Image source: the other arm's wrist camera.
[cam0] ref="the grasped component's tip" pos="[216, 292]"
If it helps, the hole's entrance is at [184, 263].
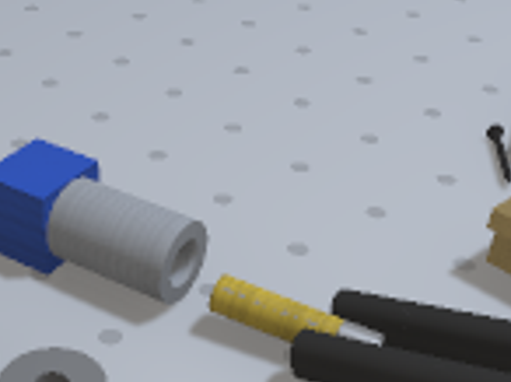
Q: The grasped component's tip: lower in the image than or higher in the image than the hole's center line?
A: Lower

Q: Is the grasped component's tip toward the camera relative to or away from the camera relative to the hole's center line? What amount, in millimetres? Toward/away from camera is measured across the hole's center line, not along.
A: Can't tell exactly from this view: probably between 6.0 mm toward and 4.0 mm away. I'd look again from closer, or from another side.

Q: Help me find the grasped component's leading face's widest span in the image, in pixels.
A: 39 px

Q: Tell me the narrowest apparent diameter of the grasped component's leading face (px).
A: 10 px

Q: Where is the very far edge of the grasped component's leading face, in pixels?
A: [221, 294]

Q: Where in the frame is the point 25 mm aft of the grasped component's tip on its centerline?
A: [305, 326]

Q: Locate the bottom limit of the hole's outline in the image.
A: [176, 282]

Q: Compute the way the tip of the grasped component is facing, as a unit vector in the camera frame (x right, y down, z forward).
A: [-0.87, -0.38, 0.32]

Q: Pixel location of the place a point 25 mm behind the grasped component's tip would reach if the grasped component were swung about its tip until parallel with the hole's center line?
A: [302, 327]

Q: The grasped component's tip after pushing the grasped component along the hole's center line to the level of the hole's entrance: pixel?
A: [178, 276]

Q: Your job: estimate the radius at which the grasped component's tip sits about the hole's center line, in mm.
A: 3.8 mm
